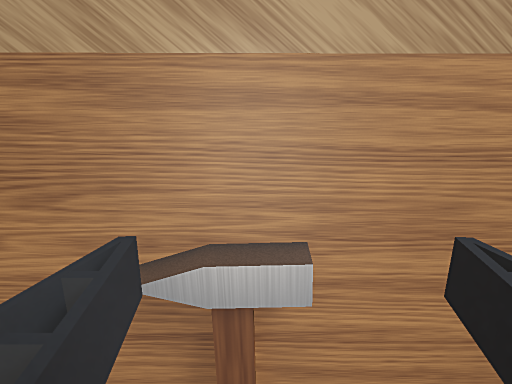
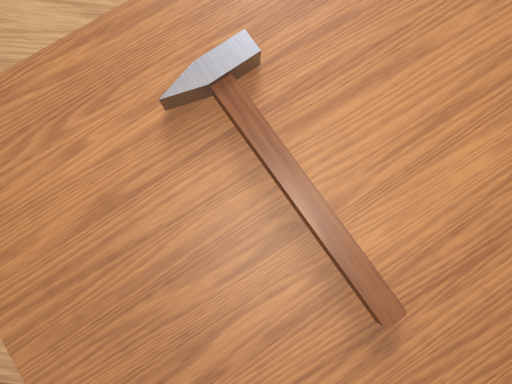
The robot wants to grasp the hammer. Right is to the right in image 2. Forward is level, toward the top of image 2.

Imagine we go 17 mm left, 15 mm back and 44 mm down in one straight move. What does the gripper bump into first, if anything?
Nothing
